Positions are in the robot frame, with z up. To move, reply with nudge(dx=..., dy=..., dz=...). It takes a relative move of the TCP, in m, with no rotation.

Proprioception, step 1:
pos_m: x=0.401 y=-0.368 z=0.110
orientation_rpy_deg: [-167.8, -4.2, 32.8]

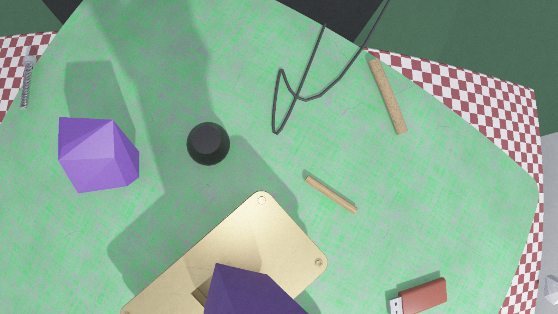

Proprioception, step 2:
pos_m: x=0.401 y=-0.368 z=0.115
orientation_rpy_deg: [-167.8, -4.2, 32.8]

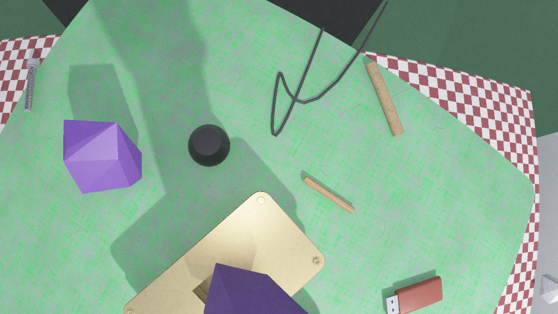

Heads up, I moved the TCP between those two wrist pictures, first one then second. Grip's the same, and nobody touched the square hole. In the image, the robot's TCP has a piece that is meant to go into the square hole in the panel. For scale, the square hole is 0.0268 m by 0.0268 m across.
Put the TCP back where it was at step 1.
nudge(dx=0.000, dy=0.000, dz=-0.005)
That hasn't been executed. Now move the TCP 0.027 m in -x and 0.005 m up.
nudge(dx=-0.027, dy=0.000, dz=0.005)
